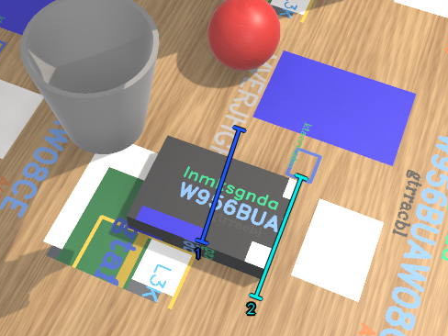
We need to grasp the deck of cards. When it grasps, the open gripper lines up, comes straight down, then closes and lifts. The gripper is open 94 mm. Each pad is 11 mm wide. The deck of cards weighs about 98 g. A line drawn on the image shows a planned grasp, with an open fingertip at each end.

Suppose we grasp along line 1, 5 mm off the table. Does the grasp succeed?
No.
